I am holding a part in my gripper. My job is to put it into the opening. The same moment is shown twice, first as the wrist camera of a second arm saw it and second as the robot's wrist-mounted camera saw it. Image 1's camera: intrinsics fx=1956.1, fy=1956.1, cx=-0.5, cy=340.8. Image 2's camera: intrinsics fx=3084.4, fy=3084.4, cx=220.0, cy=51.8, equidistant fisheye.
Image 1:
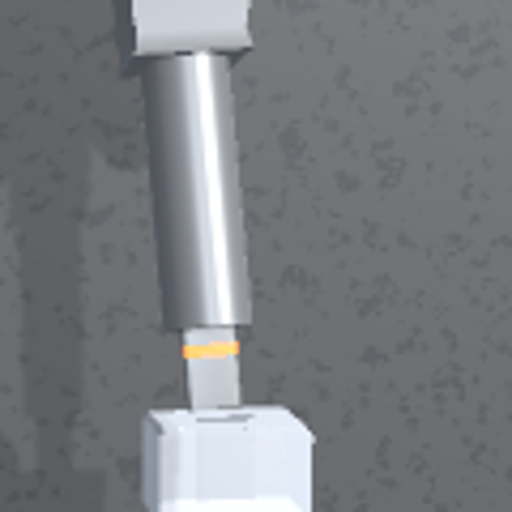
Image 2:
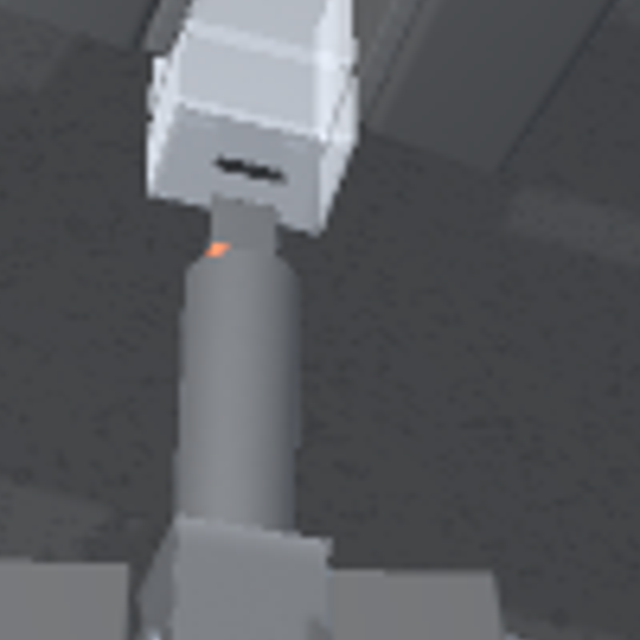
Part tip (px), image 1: (214, 408)
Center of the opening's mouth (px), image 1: (225, 418)
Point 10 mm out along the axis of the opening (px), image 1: (226, 282)
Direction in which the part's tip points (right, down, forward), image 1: [0.08, 0.99, -0.06]
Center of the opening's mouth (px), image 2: (250, 170)
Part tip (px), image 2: (244, 204)
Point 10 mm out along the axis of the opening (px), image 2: (248, 275)
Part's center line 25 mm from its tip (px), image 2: (233, 556)
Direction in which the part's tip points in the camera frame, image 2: [0.03, -0.74, 0.67]
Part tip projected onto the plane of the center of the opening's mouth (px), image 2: (244, 201)
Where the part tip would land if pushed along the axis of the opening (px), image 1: (214, 412)
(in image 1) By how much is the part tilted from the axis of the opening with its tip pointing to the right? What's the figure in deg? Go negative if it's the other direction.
6
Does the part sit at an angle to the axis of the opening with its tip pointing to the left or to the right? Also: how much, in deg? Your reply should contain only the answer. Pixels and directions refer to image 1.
Right, 6°
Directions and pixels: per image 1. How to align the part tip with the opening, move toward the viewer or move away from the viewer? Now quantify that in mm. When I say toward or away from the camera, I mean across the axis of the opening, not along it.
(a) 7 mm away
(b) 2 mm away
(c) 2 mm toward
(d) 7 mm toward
c
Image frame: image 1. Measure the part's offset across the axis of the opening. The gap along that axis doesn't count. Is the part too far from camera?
Yes
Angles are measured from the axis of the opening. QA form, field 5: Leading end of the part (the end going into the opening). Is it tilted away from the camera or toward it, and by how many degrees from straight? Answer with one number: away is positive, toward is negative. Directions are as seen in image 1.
-12°
